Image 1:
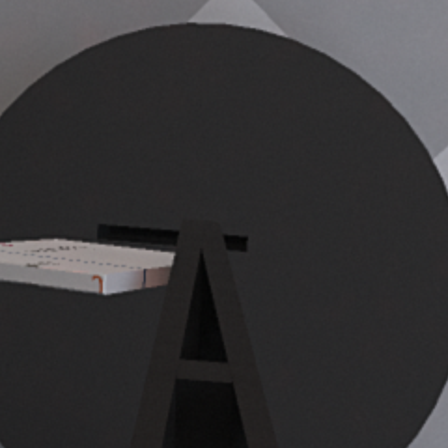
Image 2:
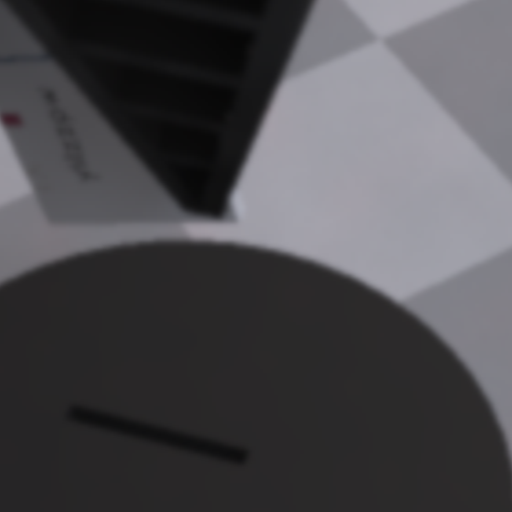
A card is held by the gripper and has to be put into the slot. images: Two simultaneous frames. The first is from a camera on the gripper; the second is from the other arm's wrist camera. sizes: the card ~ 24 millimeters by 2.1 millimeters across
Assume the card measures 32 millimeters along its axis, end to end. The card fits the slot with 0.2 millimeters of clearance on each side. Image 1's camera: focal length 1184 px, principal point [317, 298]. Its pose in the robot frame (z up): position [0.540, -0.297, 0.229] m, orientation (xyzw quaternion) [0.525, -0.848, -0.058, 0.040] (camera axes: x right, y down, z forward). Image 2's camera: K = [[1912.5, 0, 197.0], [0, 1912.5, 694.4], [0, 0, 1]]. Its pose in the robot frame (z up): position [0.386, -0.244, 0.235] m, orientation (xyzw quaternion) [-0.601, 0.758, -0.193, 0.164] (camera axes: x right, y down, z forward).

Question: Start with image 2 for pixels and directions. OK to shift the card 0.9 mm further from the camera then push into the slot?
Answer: No. That move goes the wrong way. Tilt the card's rear end 16° to the right and 8° nearer to the camera, pivoting on its leading end. Move the card 0.9 mm nearer to the camera. Then push it straight in.
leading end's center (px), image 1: [138, 256]
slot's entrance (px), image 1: [172, 237]
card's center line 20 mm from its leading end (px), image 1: [60, 265]
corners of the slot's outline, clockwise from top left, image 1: [97, 223], [248, 236], [246, 252], [96, 239]
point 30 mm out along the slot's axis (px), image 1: [147, 257]
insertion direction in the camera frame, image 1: [-0.01, -0.14, 0.99]
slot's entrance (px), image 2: [156, 434]
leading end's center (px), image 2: [145, 218]
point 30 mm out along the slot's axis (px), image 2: [147, 276]
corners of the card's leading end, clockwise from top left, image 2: [56, 213], [246, 210], [240, 224], [49, 225]
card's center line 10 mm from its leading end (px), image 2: [115, 148]
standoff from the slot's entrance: 38.4 mm
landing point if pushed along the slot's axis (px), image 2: [157, 428]
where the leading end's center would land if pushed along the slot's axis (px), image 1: [172, 232]
